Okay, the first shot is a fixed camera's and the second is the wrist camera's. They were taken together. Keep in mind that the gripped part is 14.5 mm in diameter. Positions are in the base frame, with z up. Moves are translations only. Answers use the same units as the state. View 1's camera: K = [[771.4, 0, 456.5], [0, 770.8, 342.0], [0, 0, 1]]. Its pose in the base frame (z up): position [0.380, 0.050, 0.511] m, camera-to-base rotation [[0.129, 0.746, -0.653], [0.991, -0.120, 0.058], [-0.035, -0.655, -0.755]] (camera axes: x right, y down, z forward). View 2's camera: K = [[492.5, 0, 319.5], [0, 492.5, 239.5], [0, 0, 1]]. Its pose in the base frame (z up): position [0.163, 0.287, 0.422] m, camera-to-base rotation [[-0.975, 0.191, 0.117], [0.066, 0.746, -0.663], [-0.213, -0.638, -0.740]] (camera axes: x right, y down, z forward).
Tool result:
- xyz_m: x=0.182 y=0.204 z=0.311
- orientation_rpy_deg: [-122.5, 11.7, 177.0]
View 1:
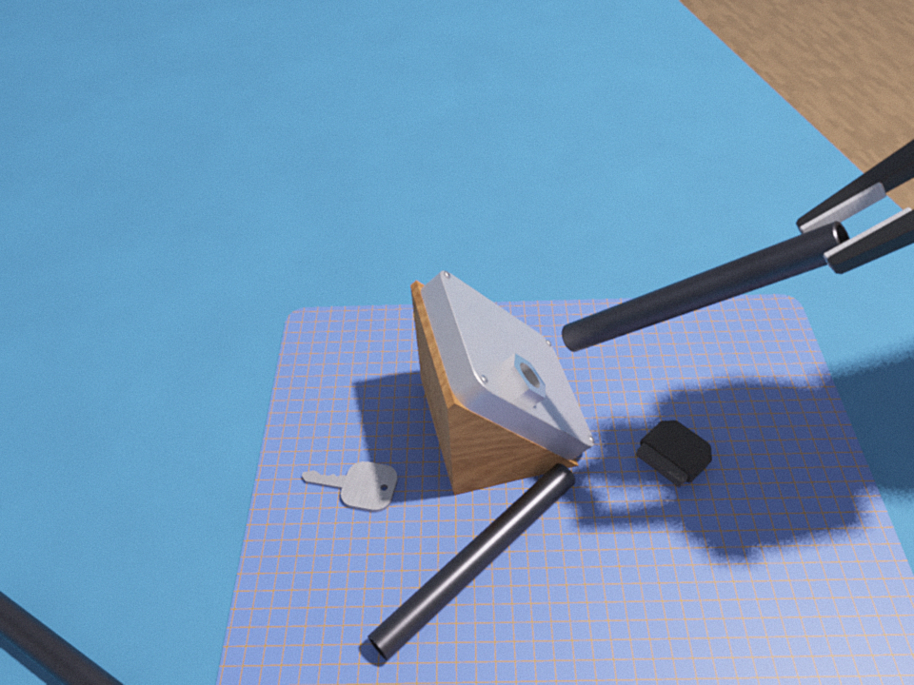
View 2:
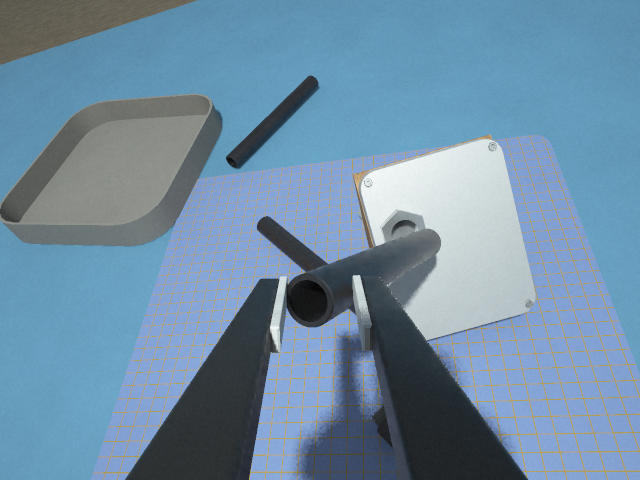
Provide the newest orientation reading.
[-122.5, 11.7, 177.0]
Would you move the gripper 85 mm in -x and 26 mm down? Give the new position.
x=0.097 y=0.204 z=0.285
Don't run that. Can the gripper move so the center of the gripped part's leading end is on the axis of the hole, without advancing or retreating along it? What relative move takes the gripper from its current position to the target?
x=0.006 y=-0.001 z=0.002
